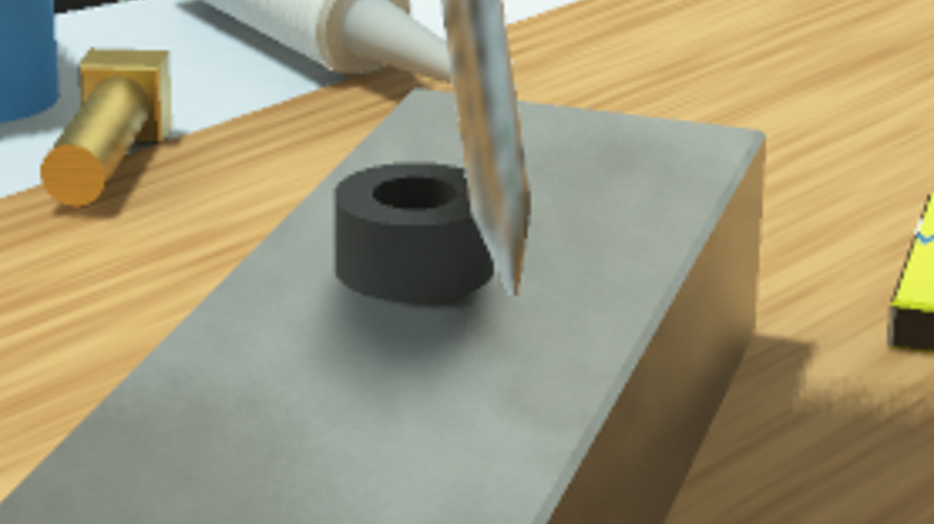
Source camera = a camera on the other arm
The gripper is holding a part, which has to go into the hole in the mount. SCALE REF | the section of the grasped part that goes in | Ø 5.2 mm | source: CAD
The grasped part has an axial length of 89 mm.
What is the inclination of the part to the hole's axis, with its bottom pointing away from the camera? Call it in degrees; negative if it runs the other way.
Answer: -8.9
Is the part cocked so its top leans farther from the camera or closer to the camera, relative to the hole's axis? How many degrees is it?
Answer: Farther, 8.9 deg
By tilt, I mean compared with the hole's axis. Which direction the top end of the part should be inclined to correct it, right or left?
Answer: It should be inclined to the right.
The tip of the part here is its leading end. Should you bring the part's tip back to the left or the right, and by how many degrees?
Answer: The left, 8.5°
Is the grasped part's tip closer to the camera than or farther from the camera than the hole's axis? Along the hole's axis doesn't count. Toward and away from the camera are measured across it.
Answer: Closer
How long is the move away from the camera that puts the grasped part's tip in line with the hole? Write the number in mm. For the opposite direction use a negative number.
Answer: 25.2
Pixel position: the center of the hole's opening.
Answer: (414, 193)
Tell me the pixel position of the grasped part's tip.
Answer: (513, 295)
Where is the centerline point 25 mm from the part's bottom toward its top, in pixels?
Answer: (473, 14)
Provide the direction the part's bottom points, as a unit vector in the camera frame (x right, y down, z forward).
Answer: [0.15, 0.96, 0.22]
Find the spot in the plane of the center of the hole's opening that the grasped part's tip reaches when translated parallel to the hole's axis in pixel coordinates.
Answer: (513, 307)
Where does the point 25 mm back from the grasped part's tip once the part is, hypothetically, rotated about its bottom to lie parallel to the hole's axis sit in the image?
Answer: (518, 22)
